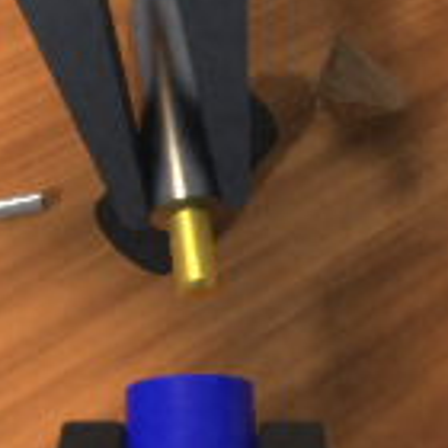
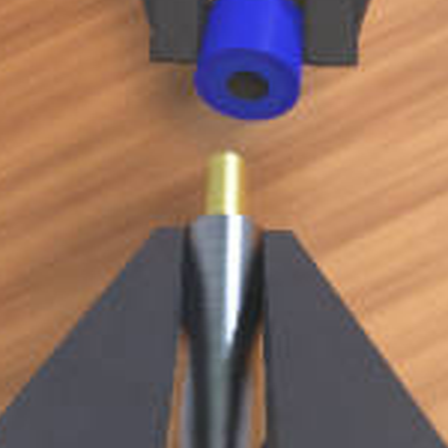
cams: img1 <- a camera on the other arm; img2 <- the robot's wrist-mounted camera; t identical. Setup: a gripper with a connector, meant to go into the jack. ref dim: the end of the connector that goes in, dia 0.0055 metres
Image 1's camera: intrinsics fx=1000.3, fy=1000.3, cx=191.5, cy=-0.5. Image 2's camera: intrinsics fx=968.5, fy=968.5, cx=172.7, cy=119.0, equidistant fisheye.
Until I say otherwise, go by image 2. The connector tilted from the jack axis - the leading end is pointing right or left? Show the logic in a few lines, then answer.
Leading end at [226, 160]
30 mm back along its center line: [219, 372]
If it were straight, that would be at [188, 359]
The difference has a component of 33.5 px right
At about 8.49 px/mm, that's 33.5 / 8.49 = 3.9 mm
Its tail end leans asin(3.9 / 30) = 7° that way, so its leading end points left
Answer: left
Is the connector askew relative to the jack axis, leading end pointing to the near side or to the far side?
near side
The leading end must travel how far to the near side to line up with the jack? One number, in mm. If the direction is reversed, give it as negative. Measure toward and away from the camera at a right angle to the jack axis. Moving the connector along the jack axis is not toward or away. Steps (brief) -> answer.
Image 2: leading end at [226, 160], jack at [247, 85]
Image 1: leading end at [199, 293], jack at [189, 388]
Let g be the gap along the axis, d the offset away from image 2's camera, and s the offset to the right in image 2
s ≈ -1.0 mm
In image 2 it looks 10.3 mm out along the axis: 0.74 g + 0.67 d = 10.3
In image 1 it looks 11.0 mm out along the axis: 0.98 g - 0.19 d - 0.05 s = 11.0
Solving: g = 11.7 mm, d = 2.5 mm
Answer: 2.5
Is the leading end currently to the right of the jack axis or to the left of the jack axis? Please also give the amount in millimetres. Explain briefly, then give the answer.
Leading end at [226, 160], jack at [247, 85]
Gap along the axis ≈ 11.6 mm
Pushed straight in, it lands at [238, 96]
Its miss has a component of 7.3 px left
Scale that way ≈ 7.11 px/mm
Offset = 7.3 / 7.11 = 1.0 mm
Answer: left, 1.0 mm
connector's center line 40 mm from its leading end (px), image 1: [160, 39]
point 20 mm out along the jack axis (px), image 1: [184, 223]
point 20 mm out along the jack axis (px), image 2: [226, 201]
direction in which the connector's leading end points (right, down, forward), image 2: [0.05, -0.82, 0.57]
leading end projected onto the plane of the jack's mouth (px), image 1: [203, 391]
